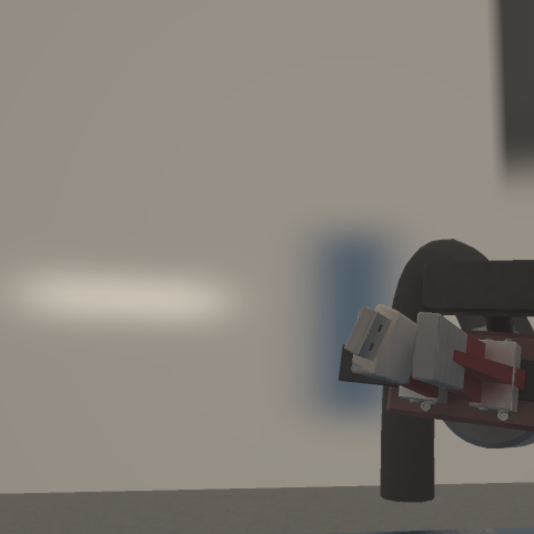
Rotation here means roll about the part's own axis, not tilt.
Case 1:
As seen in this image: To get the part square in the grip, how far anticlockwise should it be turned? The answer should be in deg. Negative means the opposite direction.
19.2
